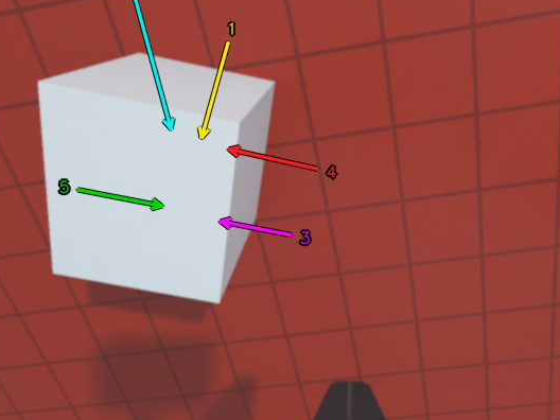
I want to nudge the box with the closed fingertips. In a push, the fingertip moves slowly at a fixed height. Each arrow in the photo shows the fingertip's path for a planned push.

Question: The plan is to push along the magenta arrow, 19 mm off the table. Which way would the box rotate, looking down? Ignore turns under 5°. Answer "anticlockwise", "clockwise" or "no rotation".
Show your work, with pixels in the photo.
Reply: The push goes from (290, 234) to (221, 221).
In the photo, it goes mostly left.
The center of mass is at (175, 167). Projected to the push's height, it's at (192, 151).
The push's line passes below the center of mass.
Pushing left, below the center of mass, turns it clockwise.
Answer: clockwise
